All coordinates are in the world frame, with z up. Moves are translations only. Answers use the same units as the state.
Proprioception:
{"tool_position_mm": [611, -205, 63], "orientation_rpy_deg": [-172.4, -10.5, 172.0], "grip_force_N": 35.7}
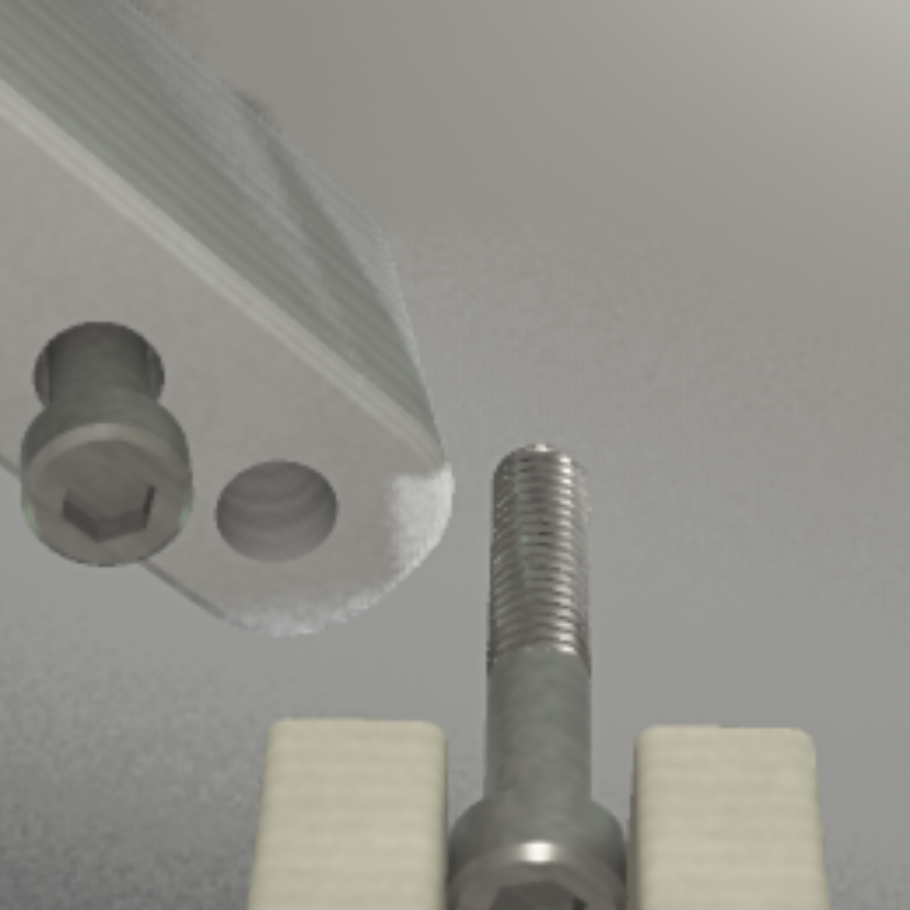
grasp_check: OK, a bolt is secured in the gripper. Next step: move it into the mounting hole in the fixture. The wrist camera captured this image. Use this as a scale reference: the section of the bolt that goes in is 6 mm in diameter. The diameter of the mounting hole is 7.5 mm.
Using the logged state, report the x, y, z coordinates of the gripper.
[611, -205, 63]
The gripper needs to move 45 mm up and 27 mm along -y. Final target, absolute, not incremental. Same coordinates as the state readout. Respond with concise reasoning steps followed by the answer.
Now at [611, -205, 63]
Move by [0, -27, 45]
x: 611 + 0 = 611
y: -205 - 27 = -232
z: 63 + 45 = 108
Answer: [611, -232, 108]
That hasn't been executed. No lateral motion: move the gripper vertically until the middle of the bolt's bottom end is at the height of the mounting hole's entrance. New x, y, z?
[611, -205, 59]
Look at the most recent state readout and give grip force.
35.7 N
